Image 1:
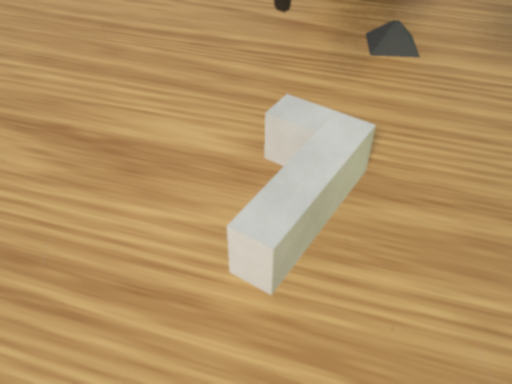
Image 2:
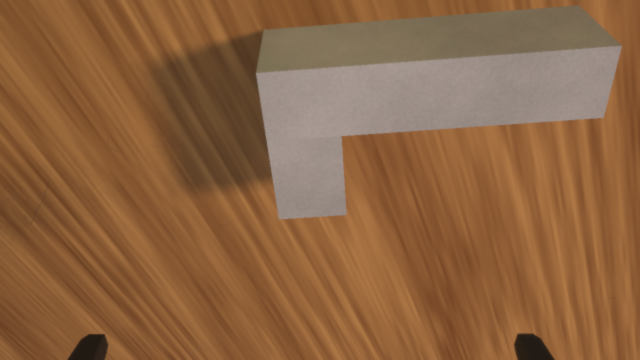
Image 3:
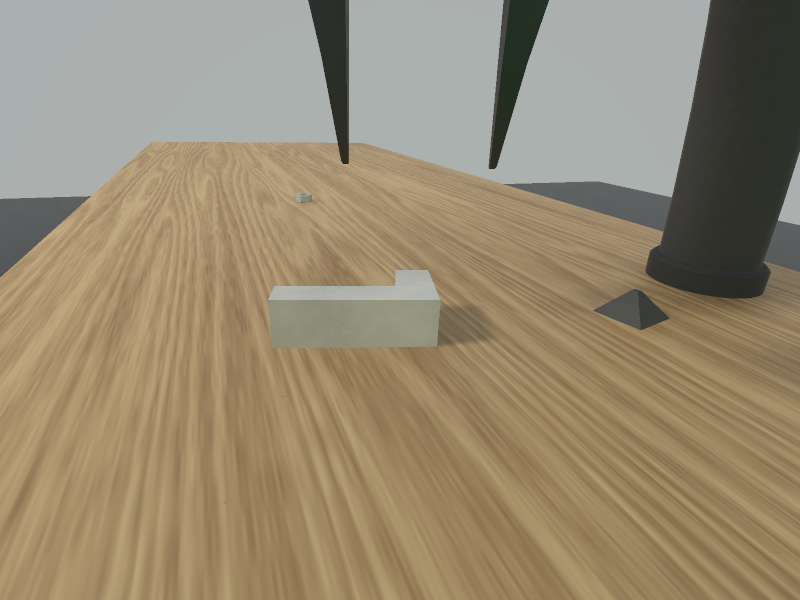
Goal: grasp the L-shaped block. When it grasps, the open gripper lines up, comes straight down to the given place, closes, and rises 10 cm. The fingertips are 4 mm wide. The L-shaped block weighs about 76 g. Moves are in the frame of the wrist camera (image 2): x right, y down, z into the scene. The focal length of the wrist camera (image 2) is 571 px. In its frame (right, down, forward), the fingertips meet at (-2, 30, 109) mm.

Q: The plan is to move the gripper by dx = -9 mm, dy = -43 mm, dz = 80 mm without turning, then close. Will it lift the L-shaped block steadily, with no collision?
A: Yes

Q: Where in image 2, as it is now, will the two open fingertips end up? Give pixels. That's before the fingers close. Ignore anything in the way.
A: (169, 140) and (405, 141)

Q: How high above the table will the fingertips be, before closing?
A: 12 mm
